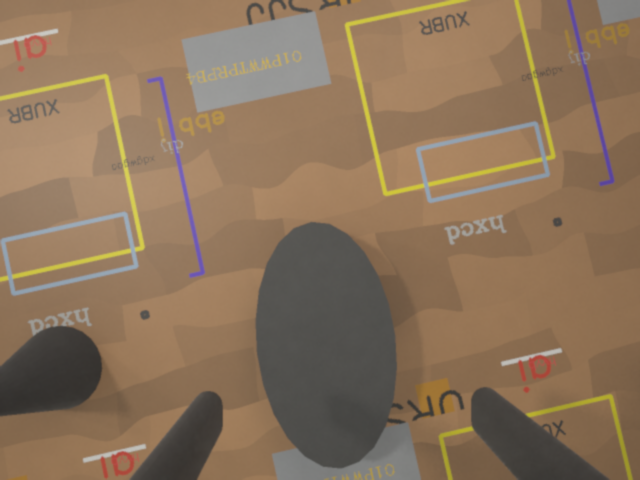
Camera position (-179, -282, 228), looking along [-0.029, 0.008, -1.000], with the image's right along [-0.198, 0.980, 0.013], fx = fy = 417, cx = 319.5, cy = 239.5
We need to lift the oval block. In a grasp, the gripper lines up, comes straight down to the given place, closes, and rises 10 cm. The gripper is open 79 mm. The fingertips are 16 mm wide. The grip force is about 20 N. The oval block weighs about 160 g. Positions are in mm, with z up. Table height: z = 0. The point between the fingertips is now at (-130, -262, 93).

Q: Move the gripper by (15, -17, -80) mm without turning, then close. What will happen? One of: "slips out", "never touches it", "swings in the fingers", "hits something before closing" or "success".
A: hits something before closing
